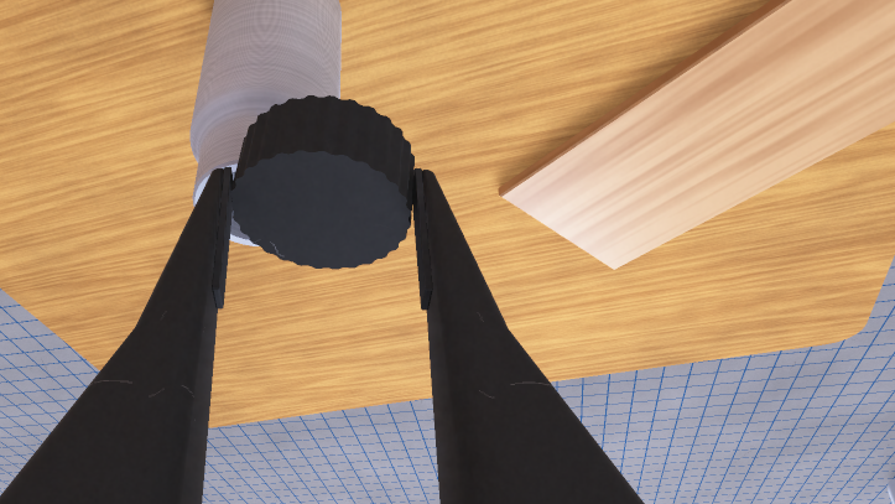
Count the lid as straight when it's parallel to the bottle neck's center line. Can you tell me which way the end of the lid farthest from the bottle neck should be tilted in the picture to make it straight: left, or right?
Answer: Right

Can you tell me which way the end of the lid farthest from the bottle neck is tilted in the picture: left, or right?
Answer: Left

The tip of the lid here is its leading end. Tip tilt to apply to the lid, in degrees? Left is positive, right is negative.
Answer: +5°

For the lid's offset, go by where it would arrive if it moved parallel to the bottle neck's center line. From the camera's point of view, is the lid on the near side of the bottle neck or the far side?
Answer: The near side.

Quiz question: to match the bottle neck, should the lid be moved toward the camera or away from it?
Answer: Away from it

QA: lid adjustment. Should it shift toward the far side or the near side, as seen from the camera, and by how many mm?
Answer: Far side, 16.7 mm

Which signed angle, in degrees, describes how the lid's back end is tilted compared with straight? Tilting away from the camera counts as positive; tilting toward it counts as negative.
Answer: +2°

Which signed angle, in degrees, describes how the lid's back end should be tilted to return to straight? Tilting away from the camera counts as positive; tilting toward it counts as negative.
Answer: -2°

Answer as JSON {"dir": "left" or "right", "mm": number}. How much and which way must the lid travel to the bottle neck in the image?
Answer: {"dir": "left", "mm": 13.4}
